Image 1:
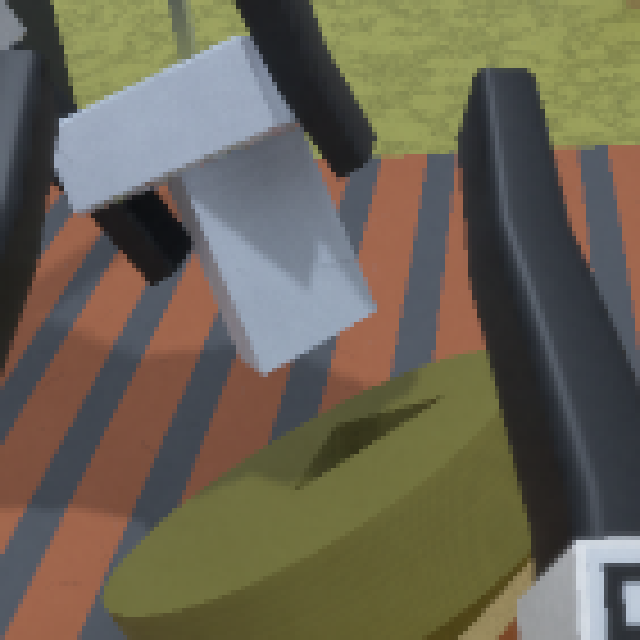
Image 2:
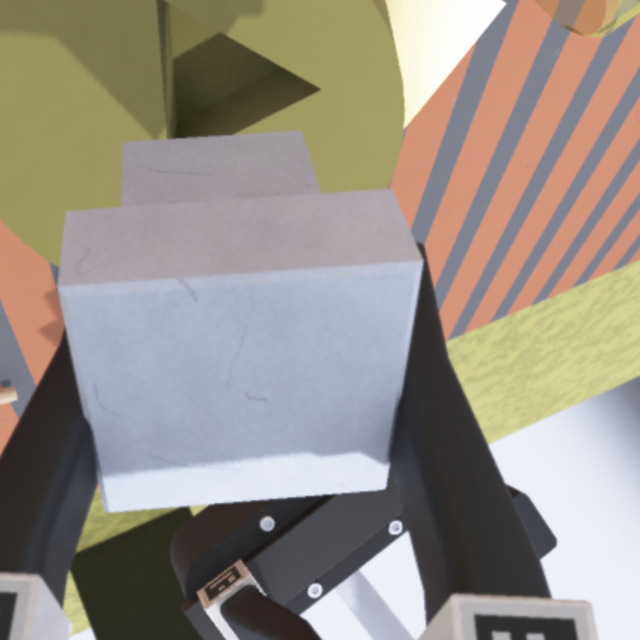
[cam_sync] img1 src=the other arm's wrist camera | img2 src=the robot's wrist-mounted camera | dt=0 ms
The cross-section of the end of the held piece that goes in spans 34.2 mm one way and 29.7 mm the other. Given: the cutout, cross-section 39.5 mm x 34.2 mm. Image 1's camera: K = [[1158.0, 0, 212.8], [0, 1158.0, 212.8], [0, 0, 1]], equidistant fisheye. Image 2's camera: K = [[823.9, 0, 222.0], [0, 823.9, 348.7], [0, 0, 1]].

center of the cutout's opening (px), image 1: [357, 438]
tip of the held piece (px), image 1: [294, 347]
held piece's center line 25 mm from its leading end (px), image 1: [248, 238]
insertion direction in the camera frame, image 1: [0.51, 0.86, 0.00]
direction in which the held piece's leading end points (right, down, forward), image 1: [0.39, 0.92, 0.02]
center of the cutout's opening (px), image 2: [215, 88]
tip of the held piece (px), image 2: [214, 181]
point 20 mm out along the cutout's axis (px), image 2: [209, 137]
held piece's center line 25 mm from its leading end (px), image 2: [224, 255]
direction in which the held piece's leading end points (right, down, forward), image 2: [-0.08, -0.67, 0.74]
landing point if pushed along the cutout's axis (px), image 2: [221, 116]
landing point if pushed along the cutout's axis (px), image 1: [354, 448]
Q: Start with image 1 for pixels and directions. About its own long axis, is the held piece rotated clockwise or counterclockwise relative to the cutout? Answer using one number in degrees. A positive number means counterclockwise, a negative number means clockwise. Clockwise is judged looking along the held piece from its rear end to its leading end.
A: 31
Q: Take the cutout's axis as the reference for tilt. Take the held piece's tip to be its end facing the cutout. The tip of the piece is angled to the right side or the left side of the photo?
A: It is angled to the left side.
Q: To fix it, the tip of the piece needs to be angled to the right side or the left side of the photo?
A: It needs to be angled to the right side.
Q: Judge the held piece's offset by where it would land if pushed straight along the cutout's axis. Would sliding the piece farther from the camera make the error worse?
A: No
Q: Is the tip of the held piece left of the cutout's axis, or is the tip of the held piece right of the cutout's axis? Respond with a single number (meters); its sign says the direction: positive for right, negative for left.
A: -0.0017
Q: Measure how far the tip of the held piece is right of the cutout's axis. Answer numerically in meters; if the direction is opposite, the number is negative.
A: -0.0017
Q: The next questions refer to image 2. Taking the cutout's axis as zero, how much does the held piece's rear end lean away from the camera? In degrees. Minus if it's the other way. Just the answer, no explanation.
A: -4
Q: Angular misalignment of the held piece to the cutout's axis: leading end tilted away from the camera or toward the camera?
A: away
